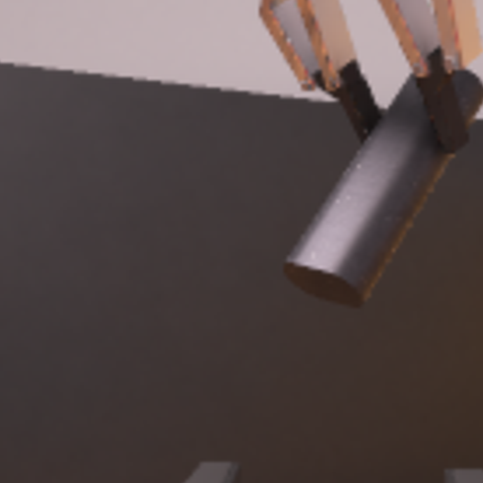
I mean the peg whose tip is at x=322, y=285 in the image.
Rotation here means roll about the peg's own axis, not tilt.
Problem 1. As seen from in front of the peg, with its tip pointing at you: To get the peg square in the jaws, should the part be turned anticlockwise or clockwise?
Anticlockwise
